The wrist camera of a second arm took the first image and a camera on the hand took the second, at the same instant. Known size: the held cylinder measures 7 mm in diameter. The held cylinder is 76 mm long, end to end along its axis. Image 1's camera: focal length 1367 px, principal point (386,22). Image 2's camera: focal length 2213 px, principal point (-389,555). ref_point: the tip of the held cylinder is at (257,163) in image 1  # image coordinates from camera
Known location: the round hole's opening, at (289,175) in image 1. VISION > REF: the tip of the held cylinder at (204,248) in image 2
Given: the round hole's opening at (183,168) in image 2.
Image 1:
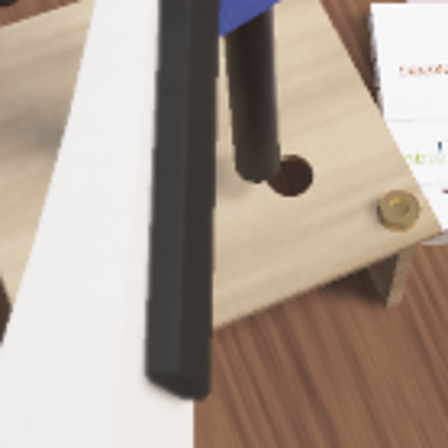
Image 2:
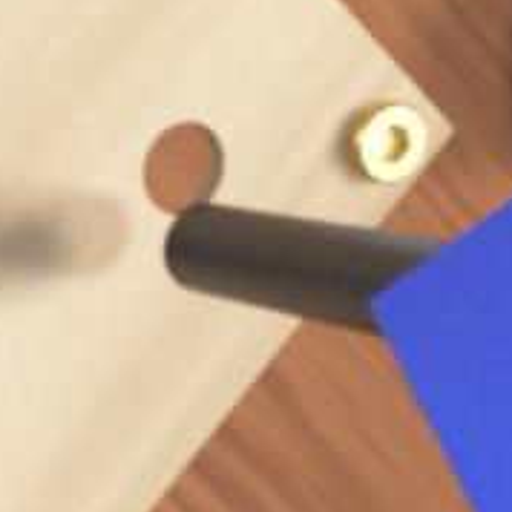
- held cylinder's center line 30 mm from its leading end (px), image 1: (249,42)
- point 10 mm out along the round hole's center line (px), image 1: (291,146)
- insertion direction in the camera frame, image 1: [-0.09, 0.54, 0.83]
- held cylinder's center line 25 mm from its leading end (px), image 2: (382,283)
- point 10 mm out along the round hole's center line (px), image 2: (254,186)
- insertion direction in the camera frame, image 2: [-0.31, -0.29, 0.91]
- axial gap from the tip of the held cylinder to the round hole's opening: 9 mm
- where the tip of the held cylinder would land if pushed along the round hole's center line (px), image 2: (141,228)
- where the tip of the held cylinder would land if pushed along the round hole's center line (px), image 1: (257,190)

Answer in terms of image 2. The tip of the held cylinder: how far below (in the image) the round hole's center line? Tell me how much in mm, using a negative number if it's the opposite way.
5

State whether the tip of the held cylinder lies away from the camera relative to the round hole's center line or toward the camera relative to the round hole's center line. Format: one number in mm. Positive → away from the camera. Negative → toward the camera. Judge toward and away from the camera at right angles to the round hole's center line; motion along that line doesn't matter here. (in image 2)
-2

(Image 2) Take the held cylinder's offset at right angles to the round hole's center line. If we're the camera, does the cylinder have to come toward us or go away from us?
away from us

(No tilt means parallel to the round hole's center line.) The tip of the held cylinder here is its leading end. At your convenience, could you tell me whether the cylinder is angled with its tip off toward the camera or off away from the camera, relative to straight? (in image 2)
Away

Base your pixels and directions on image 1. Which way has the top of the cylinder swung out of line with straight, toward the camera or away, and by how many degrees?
Away from the camera, 6°

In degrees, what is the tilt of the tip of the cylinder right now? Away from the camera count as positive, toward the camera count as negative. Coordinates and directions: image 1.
-6°

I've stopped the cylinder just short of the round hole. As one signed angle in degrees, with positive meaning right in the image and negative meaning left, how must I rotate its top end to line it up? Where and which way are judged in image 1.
3°

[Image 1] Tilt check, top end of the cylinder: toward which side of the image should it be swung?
Right
